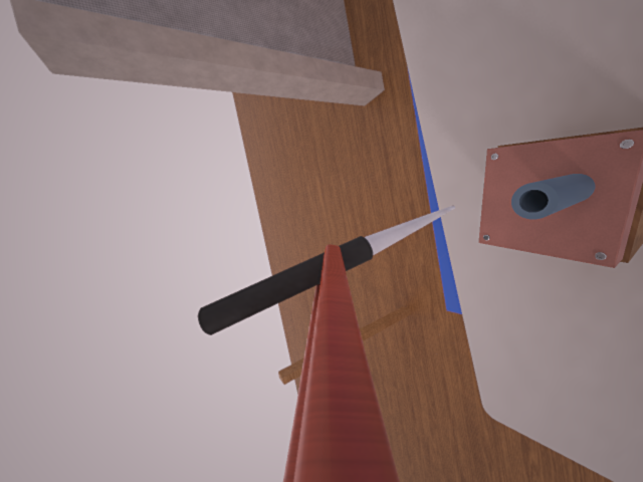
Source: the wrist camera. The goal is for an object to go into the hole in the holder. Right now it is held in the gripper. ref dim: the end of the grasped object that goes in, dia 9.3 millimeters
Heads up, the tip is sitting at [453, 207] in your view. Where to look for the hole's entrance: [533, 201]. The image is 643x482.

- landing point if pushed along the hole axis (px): [465, 204]
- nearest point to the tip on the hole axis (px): [522, 204]
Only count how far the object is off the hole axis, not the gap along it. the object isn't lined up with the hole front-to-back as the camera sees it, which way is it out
back, away from the camera
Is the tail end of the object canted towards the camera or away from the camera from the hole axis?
away
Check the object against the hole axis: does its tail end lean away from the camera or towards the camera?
away
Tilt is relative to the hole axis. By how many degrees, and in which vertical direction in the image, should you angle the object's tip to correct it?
9° down
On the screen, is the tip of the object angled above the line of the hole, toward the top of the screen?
Yes
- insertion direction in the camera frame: [0.84, -0.20, 0.50]
